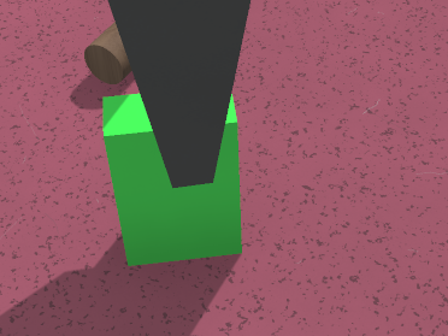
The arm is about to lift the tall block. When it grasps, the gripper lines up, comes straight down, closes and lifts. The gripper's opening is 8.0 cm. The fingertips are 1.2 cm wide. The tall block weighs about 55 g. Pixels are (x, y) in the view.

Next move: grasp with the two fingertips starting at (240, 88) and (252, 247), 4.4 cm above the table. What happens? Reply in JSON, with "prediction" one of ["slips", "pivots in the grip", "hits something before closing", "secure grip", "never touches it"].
{"prediction": "secure grip"}
